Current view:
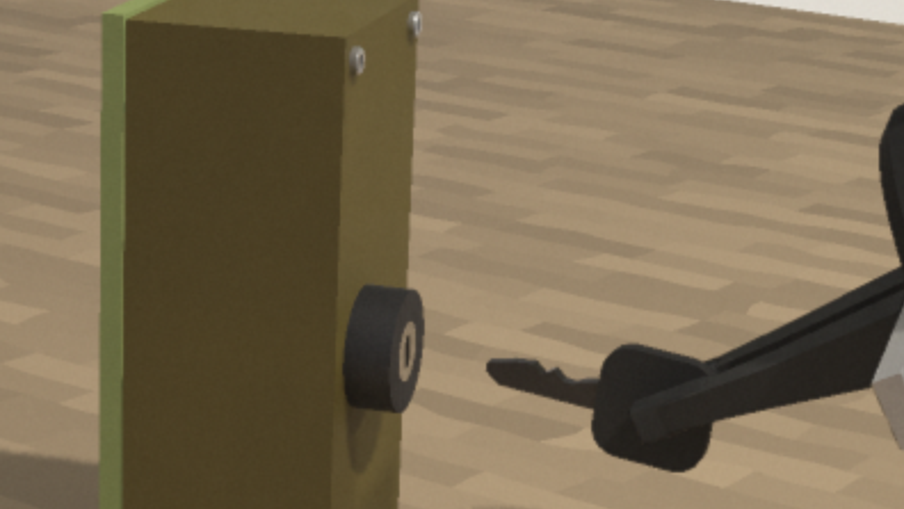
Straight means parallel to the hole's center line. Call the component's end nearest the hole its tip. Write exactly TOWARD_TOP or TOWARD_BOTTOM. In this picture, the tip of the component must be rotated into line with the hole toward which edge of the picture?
TOWARD_BOTTOM
